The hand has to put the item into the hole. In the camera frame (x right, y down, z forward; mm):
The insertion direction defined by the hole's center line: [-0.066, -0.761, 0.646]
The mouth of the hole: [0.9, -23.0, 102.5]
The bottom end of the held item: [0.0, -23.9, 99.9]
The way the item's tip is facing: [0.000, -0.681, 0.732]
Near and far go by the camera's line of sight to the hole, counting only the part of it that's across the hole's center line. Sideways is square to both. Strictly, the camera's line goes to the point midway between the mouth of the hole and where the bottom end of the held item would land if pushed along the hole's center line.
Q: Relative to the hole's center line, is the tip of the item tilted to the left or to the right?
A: Right

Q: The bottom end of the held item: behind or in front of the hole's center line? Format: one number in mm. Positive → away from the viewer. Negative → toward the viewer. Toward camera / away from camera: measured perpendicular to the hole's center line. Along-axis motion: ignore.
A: -2.6

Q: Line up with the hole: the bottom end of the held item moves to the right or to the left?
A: Right

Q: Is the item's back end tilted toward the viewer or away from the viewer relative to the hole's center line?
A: Toward
